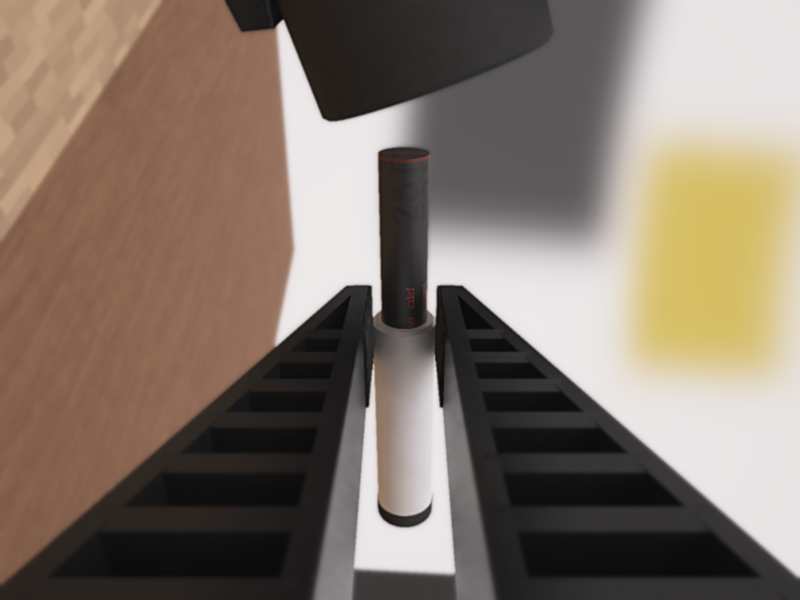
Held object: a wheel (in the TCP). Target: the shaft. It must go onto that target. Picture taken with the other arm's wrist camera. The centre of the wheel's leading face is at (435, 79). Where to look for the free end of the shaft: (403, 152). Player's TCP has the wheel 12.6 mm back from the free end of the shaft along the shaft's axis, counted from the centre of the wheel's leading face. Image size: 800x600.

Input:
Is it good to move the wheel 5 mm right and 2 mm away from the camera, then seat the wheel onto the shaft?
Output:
No. That move goes the wrong way. Tilt the wheel's tail end 19 deg right and 3 deg toward the camera, pivoting on its leading end. Shift the wheel 5 mm left and 2 mm away from the camera. Then guide it straight on.

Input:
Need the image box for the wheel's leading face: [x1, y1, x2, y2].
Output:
[324, 36, 555, 124]

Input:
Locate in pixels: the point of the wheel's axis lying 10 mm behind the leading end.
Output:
(415, 16)

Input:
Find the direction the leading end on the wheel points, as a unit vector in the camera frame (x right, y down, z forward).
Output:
[0.33, 0.86, 0.38]

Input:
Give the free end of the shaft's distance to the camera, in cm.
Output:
11.2 cm

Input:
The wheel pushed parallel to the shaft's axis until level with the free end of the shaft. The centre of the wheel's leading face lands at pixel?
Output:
(434, 155)
